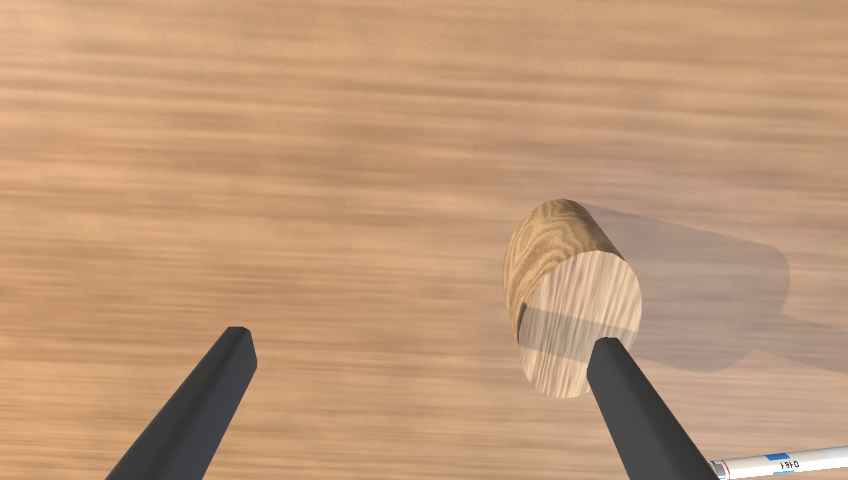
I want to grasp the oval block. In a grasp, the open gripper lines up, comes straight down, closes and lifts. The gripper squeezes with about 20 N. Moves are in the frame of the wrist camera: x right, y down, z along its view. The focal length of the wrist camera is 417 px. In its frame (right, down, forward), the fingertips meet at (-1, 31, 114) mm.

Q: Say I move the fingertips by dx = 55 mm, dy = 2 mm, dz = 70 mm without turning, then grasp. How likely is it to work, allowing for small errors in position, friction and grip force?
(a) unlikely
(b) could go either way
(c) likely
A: c

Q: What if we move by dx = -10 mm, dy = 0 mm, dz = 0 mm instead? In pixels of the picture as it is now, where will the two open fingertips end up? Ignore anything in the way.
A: (219, 347) and (555, 356)

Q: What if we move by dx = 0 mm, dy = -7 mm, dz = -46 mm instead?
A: (138, 379) and (704, 396)
